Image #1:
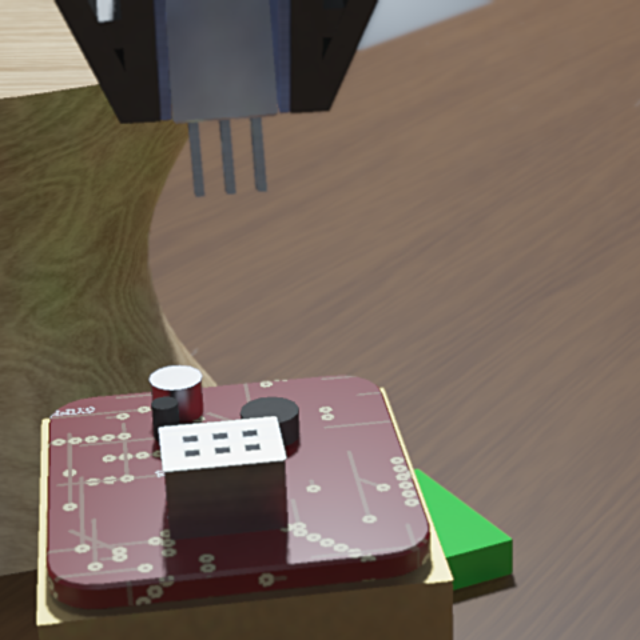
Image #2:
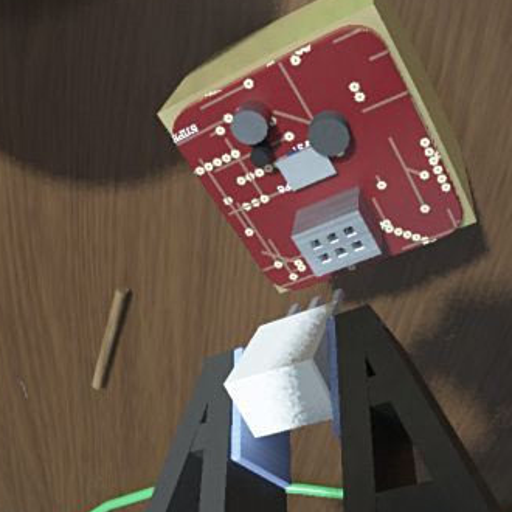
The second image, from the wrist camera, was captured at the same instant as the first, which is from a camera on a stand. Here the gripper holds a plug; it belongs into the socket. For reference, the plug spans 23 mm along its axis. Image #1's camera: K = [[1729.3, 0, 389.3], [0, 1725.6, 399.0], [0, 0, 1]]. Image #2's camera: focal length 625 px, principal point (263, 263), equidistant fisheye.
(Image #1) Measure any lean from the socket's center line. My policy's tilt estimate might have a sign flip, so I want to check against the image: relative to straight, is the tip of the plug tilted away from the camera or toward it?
The tip is tilted toward the camera.
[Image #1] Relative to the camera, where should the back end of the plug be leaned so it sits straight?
Toward the camera
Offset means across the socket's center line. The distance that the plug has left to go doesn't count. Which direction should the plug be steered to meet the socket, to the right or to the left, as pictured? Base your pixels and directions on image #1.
It should be steered to the left.
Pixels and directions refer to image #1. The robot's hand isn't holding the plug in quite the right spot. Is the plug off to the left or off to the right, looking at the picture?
It's off to the right.
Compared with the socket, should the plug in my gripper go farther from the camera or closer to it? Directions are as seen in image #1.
It should go closer to the camera.
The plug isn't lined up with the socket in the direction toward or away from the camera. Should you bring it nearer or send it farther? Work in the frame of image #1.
Nearer
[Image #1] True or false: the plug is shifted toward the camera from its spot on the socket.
False
